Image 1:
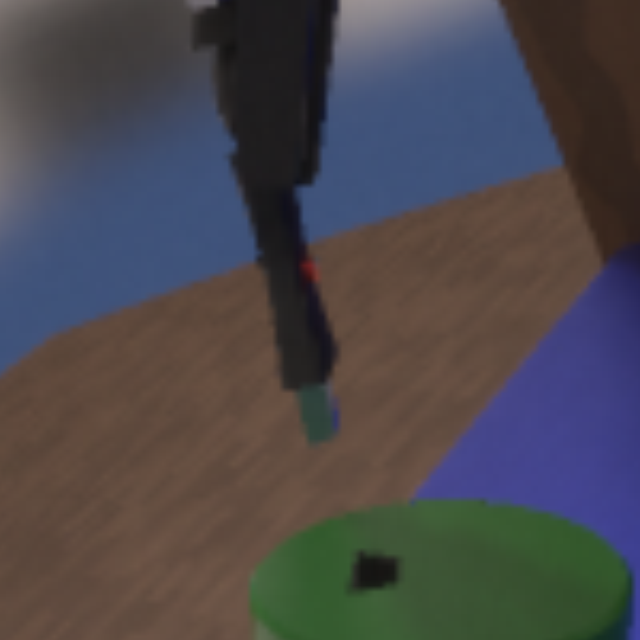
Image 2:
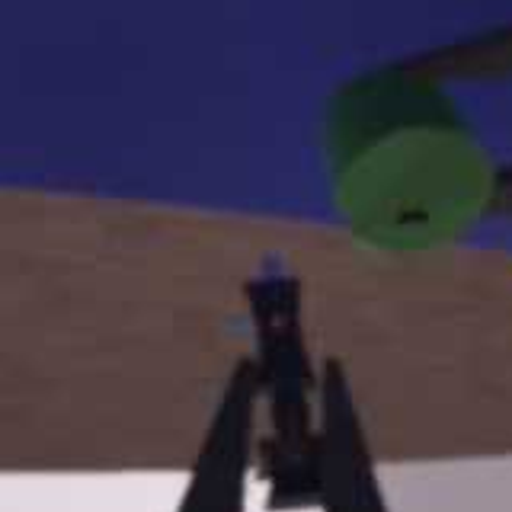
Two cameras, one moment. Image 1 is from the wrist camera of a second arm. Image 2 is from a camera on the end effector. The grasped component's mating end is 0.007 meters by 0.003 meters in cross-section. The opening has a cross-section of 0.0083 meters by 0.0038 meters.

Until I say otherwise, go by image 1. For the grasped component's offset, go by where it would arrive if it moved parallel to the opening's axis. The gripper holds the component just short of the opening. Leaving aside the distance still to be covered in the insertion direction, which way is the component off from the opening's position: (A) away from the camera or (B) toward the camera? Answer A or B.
A

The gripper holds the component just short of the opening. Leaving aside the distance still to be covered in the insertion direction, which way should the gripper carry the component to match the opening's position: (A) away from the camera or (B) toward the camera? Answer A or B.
B

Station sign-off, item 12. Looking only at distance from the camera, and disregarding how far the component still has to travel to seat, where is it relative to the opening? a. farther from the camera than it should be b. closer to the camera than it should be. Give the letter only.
a

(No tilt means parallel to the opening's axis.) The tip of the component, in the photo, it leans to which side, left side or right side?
right

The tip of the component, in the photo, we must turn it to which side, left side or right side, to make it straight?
left

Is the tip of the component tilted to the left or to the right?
The tip is tilted to the right.

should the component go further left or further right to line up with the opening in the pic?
further right

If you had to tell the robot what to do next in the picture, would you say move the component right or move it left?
I'd say move it right.

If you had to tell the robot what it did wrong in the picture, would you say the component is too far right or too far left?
I'd say it's too far left.
